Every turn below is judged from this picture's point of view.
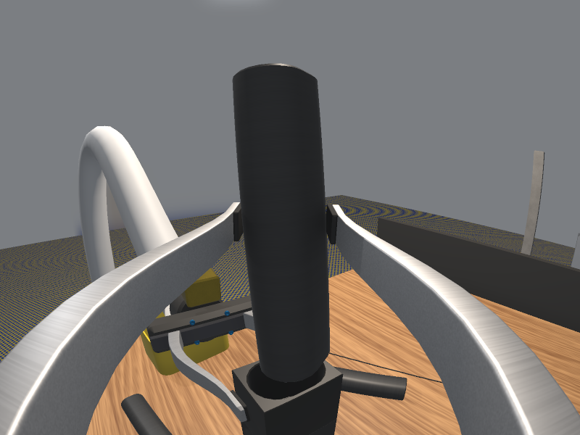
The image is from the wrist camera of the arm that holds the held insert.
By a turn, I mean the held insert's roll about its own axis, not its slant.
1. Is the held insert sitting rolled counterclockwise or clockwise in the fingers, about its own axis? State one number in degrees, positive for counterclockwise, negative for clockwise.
-30

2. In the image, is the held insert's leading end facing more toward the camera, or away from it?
Away

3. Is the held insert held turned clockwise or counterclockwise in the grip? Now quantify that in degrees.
Clockwise, 30°
